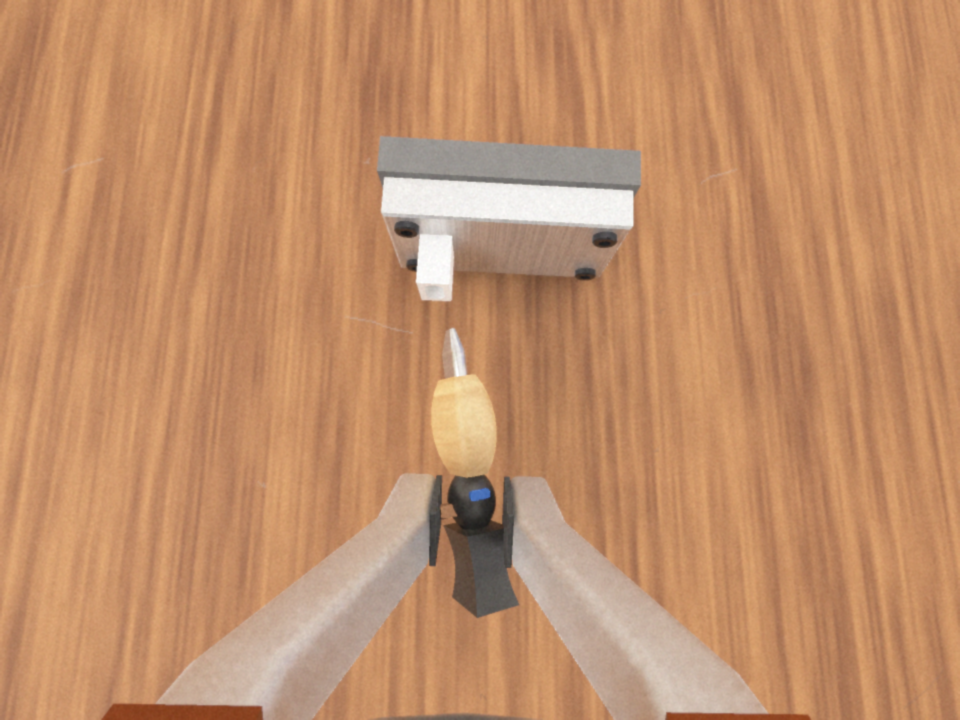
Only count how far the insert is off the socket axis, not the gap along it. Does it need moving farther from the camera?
Yes.
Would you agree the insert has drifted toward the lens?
Yes
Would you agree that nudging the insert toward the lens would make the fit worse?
Yes
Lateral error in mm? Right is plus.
5 mm
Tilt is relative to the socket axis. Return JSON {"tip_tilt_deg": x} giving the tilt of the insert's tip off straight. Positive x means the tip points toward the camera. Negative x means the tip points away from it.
{"tip_tilt_deg": 6}
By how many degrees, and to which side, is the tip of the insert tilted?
11° to the left
